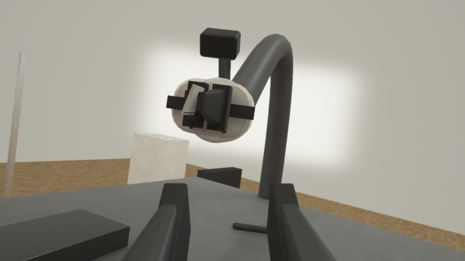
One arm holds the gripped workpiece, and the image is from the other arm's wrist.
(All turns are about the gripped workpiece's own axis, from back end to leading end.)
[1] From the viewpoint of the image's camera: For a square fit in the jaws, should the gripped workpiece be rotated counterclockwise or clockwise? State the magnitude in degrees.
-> counterclockwise, 15°

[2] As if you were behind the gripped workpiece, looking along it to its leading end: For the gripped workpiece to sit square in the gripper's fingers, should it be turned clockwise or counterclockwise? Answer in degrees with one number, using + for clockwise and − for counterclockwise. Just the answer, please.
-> 15
